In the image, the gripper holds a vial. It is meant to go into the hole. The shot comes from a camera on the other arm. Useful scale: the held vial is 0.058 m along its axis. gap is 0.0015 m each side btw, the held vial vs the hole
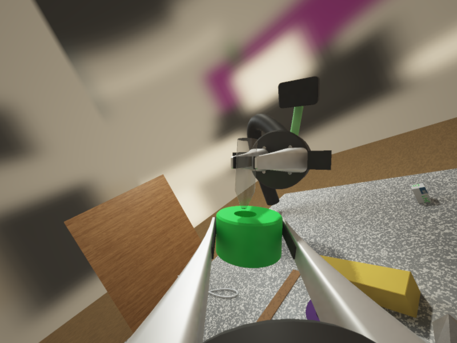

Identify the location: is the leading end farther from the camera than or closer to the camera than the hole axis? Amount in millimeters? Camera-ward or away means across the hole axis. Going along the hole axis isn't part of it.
Unclear from this view: somewhere between 8.0 mm closer and 5.0 mm farther. A closer look or another angle would help.

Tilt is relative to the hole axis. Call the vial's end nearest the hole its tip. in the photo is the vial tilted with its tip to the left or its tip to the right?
left

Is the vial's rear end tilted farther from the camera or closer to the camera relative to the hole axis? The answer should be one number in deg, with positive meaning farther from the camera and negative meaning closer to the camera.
2
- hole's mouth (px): [245, 213]
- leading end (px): [243, 208]
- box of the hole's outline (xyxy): [234, 210, 256, 217]
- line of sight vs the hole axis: 74°
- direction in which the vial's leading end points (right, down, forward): [-0.05, 1.00, 0.02]
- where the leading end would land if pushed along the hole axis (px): [243, 215]
